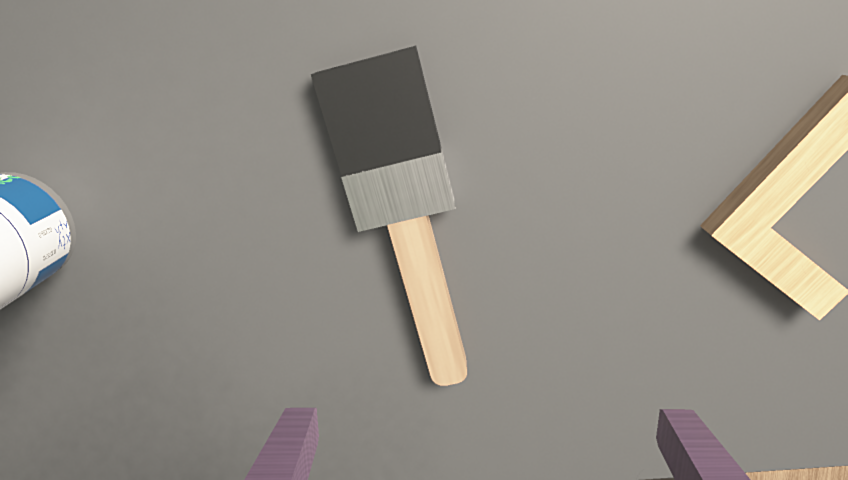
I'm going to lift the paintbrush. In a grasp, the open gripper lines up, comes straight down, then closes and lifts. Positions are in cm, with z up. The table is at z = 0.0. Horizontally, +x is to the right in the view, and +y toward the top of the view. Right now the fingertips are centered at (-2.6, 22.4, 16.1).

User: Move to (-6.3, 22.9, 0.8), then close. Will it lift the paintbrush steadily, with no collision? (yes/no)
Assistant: yes
